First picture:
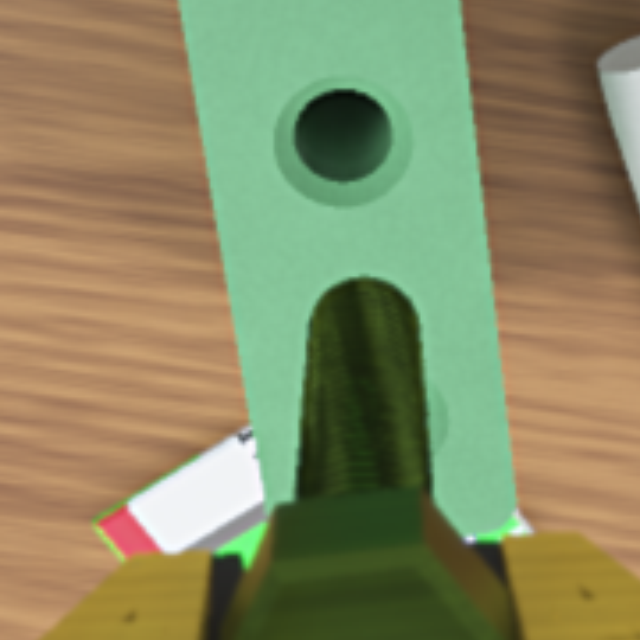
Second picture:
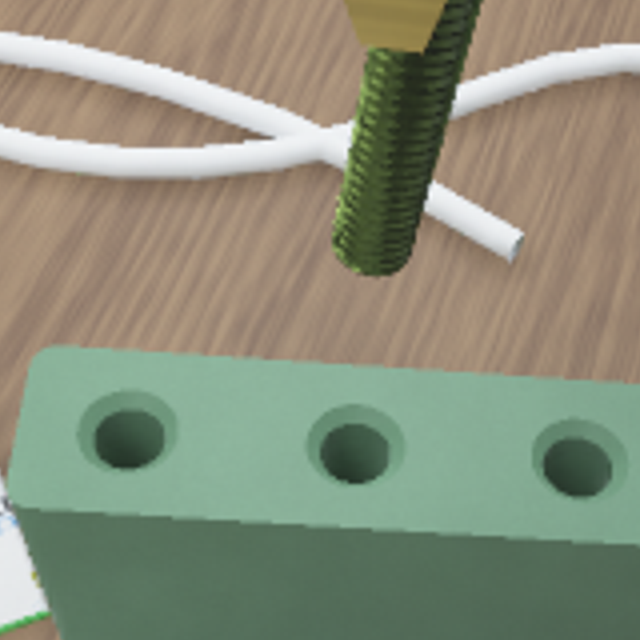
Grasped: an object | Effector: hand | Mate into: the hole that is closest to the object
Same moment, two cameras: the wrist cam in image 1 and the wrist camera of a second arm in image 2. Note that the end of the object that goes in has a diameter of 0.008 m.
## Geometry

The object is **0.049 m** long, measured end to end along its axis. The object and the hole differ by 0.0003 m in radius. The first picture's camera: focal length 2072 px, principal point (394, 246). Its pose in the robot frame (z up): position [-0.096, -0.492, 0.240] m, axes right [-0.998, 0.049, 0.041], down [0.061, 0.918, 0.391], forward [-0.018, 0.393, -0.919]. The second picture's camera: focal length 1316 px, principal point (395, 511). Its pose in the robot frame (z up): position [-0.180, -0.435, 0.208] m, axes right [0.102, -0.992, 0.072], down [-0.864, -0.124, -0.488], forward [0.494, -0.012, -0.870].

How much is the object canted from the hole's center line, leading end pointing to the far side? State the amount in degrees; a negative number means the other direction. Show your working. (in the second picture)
If it were straight, the object would be seen about 41° from end-on
It's seen about 42° from end-on
Its tail end leans 42 - 41 = 1° to the far side, so its leading end points to the near side
Answer: -1

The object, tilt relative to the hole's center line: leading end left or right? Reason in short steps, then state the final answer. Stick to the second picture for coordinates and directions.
Leading end at (371, 247)
20 mm back along its center line: (409, 86)
If it were straight, that would be at (385, 86)
The difference has a component of 24.4 px right
At about 12.12 px/mm, that's 24.4 / 12.12 = 2.0 mm
Its tail end leans asin(2.0 / 20) = 6° that way, so its leading end points left
Answer: left
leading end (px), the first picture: (364, 327)
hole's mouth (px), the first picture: (343, 142)
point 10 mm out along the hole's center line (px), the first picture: (345, 185)
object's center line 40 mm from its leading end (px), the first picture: (364, 593)
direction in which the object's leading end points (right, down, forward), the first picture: [-0.01, -0.30, 0.95]
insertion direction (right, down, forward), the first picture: [-0.04, -0.39, 0.92]
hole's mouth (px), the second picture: (356, 445)
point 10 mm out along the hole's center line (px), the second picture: (360, 399)
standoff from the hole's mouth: 36.9 mm
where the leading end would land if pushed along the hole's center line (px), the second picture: (354, 450)
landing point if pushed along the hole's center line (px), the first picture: (352, 143)
